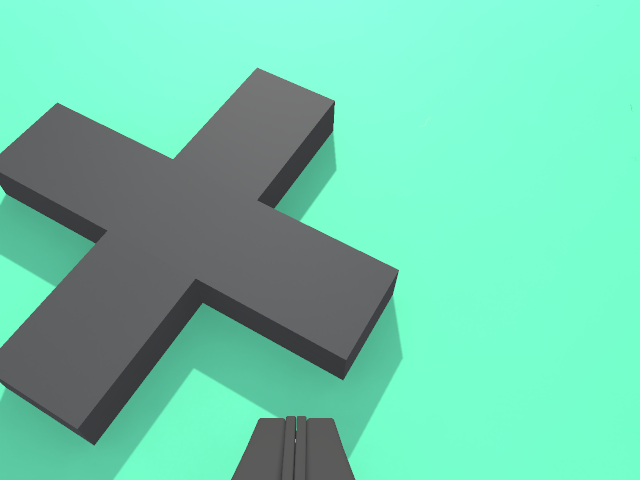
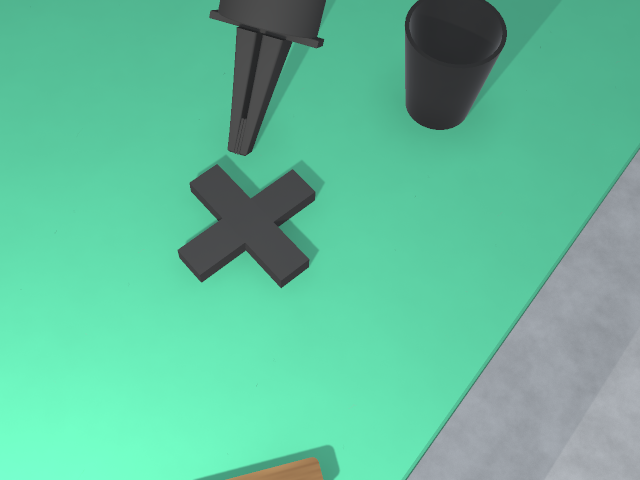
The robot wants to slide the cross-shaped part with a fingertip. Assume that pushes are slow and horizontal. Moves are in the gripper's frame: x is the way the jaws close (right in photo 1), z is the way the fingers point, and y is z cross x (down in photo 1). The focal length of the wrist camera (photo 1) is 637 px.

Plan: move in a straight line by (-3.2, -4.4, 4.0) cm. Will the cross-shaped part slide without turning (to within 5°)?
Yes.

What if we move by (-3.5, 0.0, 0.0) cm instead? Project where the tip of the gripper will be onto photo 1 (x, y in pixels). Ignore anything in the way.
(135, 450)

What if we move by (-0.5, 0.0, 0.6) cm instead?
(272, 437)
